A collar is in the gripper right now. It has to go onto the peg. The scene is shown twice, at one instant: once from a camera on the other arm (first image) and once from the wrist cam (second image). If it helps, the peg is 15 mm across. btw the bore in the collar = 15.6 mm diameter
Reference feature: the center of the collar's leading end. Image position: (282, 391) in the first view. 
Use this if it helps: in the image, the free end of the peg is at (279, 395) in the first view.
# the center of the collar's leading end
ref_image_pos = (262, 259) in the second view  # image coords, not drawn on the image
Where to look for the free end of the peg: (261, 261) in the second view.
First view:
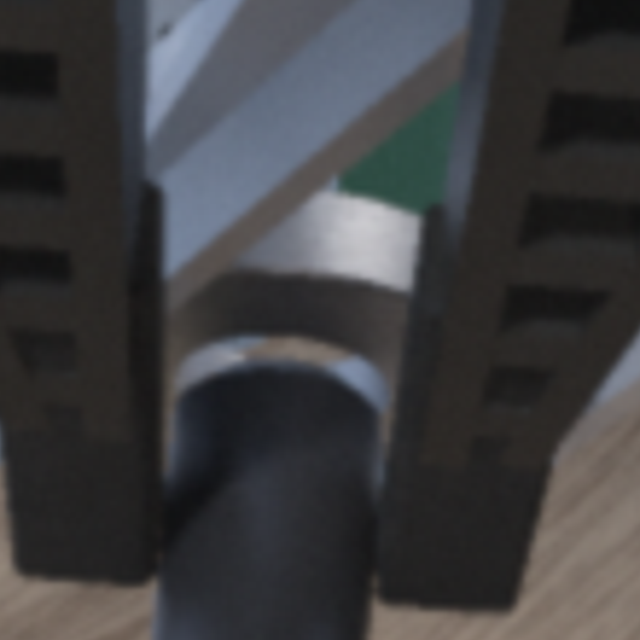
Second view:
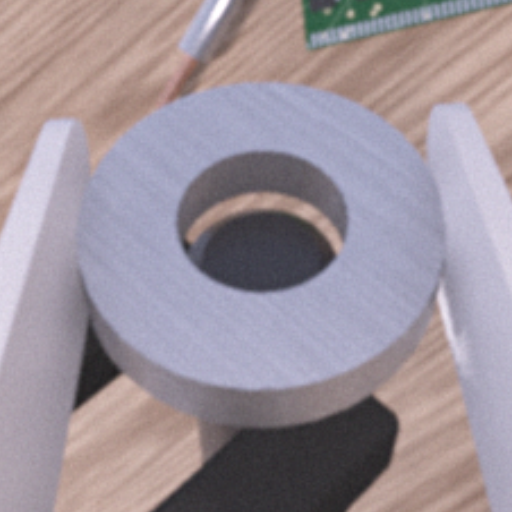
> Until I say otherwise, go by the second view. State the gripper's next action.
It's lined up and straight, so guide it straight on.
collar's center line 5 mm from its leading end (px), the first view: (287, 331)
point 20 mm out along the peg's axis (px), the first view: (296, 166)
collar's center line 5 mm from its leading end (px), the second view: (262, 228)
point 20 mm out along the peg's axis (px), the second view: (257, 120)
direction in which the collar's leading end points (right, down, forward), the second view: [-0.02, 0.75, 0.66]
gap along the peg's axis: 0.4 mm
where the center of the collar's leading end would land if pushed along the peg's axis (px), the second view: (262, 262)
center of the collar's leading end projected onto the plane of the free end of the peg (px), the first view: (281, 395)
